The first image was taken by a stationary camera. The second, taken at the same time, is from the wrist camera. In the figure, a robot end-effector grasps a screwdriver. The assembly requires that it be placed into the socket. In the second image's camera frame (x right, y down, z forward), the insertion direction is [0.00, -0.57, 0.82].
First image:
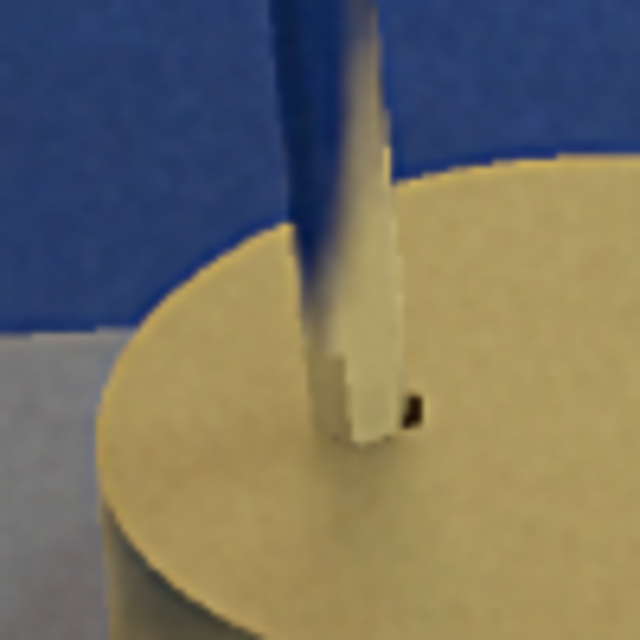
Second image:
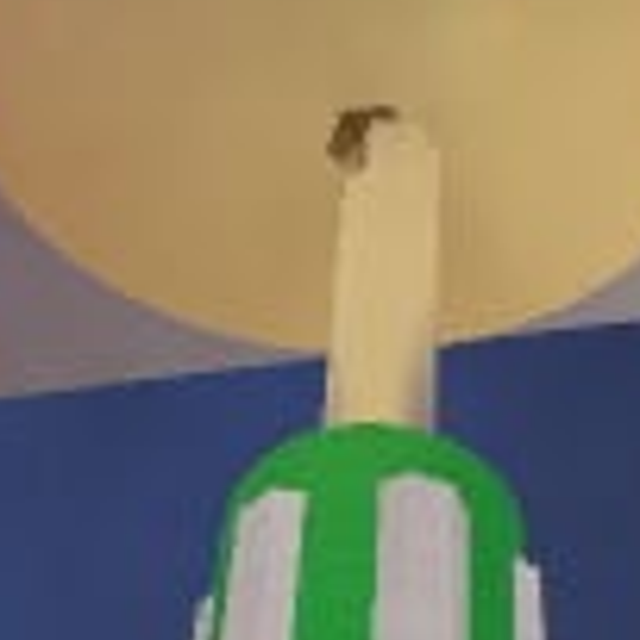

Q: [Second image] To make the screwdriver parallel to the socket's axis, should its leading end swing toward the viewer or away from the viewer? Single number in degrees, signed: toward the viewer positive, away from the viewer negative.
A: -1
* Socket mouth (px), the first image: [375, 412]
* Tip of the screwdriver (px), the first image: [361, 421]
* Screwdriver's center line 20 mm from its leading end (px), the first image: [343, 228]
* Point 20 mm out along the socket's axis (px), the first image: [365, 216]
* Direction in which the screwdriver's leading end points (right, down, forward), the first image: [-0.02, 0.88, 0.47]
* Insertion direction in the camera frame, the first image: [-0.05, 0.89, 0.45]
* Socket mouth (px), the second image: [372, 144]
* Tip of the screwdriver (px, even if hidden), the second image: [393, 153]
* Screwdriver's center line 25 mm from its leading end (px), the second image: [386, 288]
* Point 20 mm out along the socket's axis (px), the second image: [359, 242]
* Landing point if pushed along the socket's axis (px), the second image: [393, 152]
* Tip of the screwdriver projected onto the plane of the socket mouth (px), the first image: [361, 424]
